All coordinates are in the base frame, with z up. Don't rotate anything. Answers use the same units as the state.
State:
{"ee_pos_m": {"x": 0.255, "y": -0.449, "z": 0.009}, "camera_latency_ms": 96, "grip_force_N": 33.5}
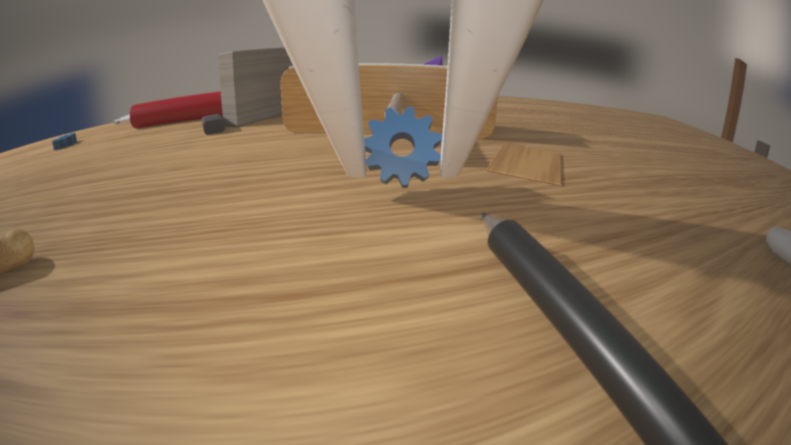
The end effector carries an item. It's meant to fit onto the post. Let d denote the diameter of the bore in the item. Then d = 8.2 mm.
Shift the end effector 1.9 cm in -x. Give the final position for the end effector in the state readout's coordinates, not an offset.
{"x": 0.236, "y": -0.449, "z": 0.009}
